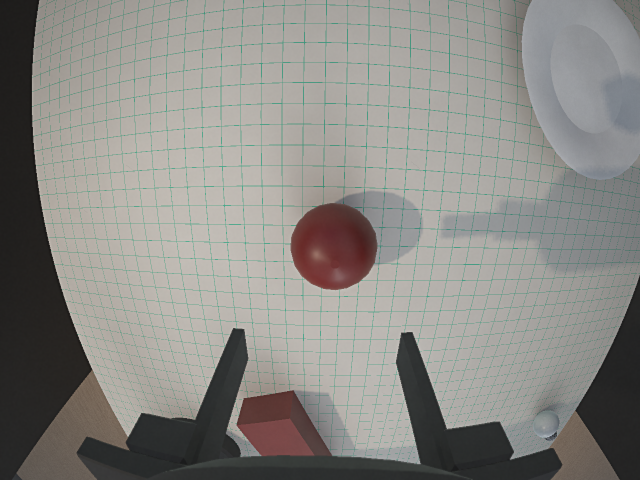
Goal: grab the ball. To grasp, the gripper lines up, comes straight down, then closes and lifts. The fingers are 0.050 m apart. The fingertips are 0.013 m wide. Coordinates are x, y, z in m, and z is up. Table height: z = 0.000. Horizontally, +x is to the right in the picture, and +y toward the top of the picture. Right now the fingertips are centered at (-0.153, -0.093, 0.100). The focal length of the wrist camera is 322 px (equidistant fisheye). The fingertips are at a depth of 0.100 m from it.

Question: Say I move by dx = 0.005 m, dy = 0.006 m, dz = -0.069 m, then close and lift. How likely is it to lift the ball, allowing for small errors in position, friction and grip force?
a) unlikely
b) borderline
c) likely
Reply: b

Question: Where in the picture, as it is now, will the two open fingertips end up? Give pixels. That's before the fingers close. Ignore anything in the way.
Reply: (284, 250) and (382, 252)

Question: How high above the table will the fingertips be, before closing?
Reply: 0.031 m
